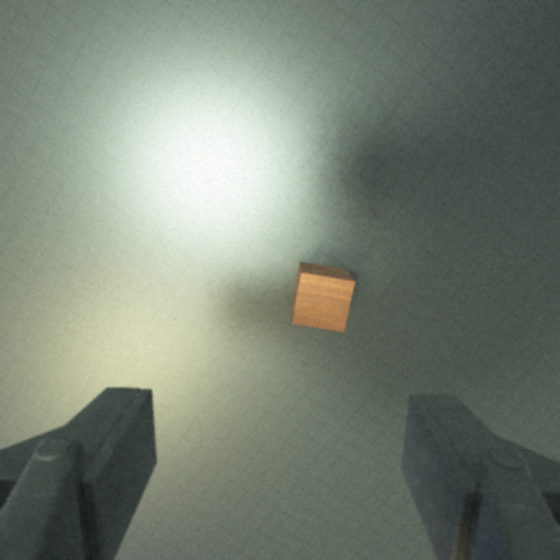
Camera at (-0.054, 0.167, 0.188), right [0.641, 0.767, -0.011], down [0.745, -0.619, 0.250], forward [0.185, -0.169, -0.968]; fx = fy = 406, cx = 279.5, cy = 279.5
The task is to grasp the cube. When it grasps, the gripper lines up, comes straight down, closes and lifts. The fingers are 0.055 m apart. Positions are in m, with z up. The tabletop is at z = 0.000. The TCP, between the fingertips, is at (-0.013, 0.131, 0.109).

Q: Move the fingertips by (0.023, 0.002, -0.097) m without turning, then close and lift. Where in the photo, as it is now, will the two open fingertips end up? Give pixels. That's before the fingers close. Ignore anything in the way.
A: (258, 331) and (377, 333)

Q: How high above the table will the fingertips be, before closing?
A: 0.012 m

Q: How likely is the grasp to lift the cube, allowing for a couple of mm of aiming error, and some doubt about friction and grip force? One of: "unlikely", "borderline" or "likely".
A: borderline
